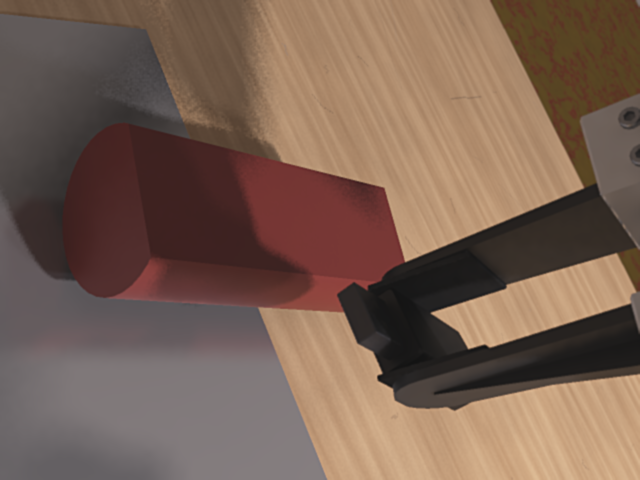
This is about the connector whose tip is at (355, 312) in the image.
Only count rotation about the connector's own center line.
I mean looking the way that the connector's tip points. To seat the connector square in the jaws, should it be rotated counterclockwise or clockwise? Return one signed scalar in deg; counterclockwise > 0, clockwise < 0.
17

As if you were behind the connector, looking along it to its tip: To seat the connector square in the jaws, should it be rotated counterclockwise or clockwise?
counterclockwise

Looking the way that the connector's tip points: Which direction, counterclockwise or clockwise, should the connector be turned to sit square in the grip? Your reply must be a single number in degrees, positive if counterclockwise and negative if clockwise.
17
